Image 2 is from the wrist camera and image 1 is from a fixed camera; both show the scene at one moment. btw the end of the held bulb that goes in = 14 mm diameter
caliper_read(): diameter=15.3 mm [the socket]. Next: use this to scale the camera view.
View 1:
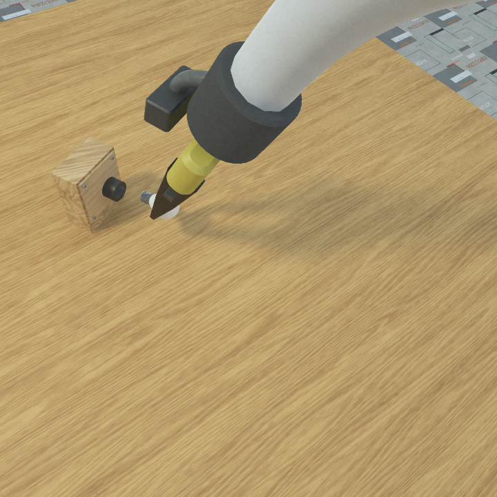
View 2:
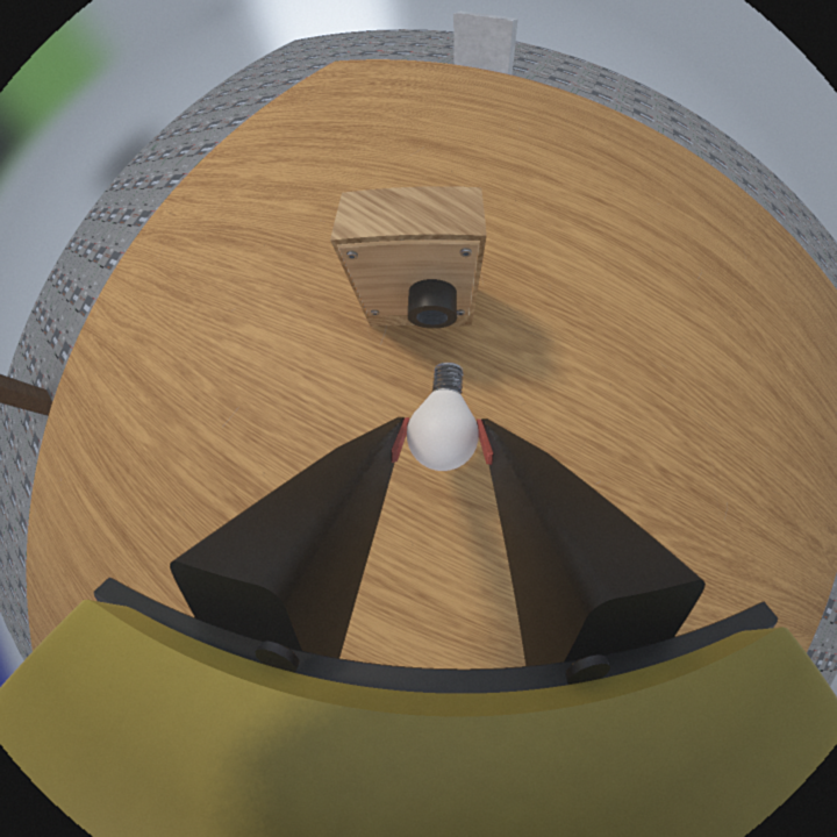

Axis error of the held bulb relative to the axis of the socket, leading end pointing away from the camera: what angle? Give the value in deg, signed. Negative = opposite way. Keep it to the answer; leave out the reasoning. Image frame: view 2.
9
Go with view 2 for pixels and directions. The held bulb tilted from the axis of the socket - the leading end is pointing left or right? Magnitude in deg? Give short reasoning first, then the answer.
Leading end at (449, 369)
30 mm back along its center line: (443, 430)
If it were straight, that would be at (448, 433)
The difference has a component of 5.2 px left
At about 2.28 px/mm, that's 5.2 / 2.28 = 2.3 mm
Its tail end leans asin(2.3 / 30) = 4° that way, so its leading end points right
Answer: 4 degrees right
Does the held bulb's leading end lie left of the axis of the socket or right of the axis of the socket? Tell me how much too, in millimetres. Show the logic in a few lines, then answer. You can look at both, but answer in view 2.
Leading end at (449, 369), socket at (432, 317)
Gap along the axis ≈ 26.8 mm
Pushed straight in, it lands at (449, 318)
Its miss has a component of 17.3 px right
Scale that way ≈ 2.04 px/mm
Offset = 17.3 / 2.04 = 8.5 mm
Answer: 8.5 mm right
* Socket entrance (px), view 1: (119, 191)
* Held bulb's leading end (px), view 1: (143, 196)
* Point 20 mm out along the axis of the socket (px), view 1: (134, 198)
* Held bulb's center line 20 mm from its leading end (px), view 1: (157, 201)
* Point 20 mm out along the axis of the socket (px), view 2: (431, 355)
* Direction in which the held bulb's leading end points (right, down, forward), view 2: [0.12, -0.93, 0.33]
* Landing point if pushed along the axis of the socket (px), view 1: (124, 187)
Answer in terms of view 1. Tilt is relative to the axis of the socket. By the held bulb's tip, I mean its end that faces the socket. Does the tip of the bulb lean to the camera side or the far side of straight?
It leans to the far side, by 10°.
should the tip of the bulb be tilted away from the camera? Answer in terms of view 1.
no
